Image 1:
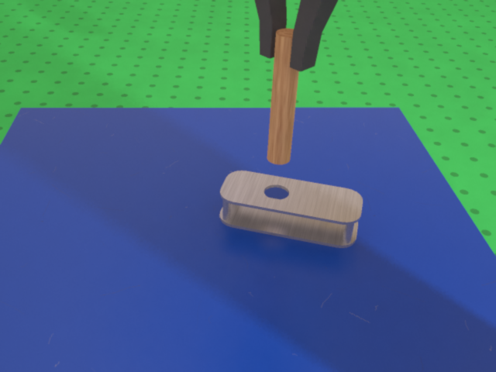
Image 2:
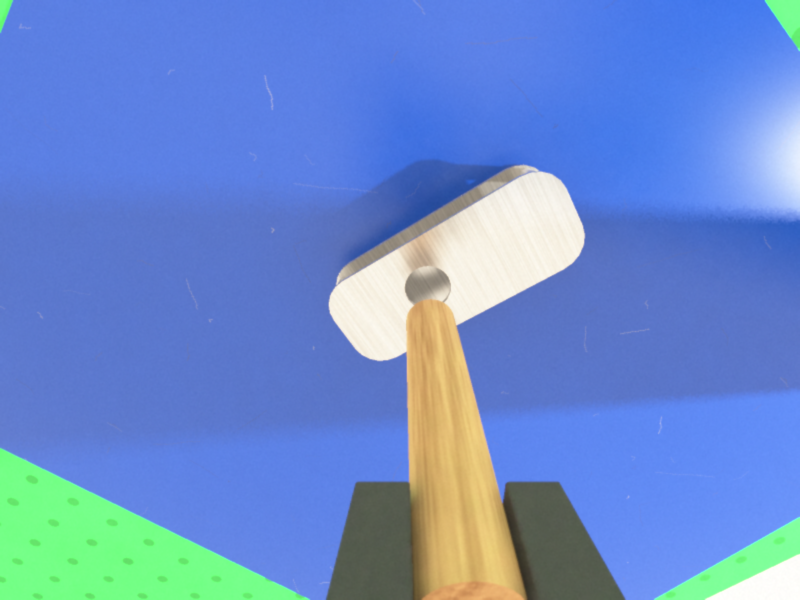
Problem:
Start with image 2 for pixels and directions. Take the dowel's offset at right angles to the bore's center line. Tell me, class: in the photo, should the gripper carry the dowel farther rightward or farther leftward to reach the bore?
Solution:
It should carry it farther rightward.
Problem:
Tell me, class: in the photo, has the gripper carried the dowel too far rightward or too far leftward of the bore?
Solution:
It has carried it too far leftward.
